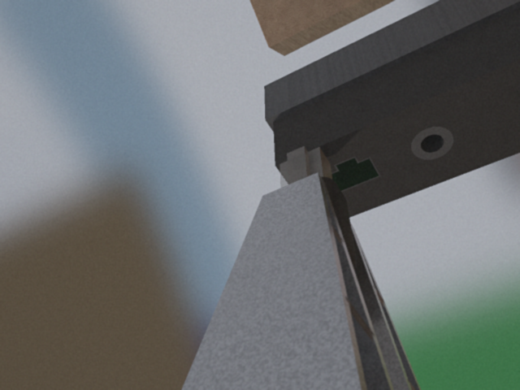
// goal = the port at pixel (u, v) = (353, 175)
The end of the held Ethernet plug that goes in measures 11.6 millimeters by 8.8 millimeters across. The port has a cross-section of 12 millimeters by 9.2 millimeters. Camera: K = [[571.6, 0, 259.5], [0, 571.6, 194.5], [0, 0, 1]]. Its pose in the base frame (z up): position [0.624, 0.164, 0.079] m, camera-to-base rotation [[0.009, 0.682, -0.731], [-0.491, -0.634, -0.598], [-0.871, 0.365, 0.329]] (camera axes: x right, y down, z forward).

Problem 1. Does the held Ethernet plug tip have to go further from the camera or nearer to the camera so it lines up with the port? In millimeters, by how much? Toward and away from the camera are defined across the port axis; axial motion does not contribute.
8 mm further
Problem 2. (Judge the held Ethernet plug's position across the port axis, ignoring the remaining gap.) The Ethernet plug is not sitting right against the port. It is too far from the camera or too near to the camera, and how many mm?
Too near to the camera, by 8 mm.
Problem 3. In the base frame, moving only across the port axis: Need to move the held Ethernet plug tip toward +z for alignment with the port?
no
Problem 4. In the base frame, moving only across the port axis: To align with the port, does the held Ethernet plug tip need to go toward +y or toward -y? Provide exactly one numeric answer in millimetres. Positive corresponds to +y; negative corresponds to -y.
-12
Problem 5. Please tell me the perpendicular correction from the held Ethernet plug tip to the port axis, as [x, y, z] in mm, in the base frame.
[0.0, -11.5, -9.2]
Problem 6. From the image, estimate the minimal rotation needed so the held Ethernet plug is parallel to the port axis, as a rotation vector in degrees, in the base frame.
[0, 0, -1]
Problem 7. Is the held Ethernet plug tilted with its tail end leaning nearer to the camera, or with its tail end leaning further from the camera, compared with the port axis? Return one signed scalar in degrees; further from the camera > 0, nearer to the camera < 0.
-1
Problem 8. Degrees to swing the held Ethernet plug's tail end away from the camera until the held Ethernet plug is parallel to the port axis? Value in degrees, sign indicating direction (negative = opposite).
1
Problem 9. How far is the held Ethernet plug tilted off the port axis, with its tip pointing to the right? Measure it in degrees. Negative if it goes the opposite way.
0
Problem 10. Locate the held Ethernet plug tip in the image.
[304, 163]
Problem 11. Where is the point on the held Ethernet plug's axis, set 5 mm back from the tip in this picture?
[306, 175]
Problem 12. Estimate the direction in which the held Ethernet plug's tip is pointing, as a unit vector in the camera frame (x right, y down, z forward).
[0.00, -0.67, 0.74]
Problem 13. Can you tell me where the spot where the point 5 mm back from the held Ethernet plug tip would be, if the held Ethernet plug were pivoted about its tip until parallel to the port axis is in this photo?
[306, 176]
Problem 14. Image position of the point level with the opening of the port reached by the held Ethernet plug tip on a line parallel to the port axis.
[304, 160]
